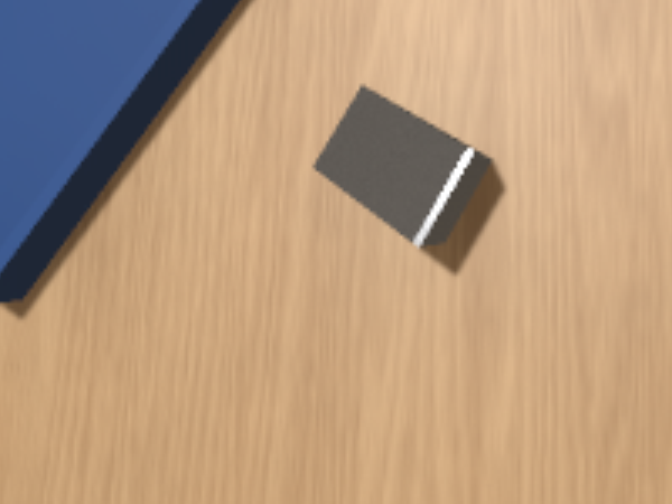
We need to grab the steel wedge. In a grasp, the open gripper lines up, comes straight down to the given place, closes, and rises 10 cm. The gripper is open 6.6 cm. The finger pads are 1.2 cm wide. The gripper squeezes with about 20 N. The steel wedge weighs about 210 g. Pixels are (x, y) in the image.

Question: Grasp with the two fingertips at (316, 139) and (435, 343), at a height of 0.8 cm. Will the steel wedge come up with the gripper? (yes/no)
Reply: no
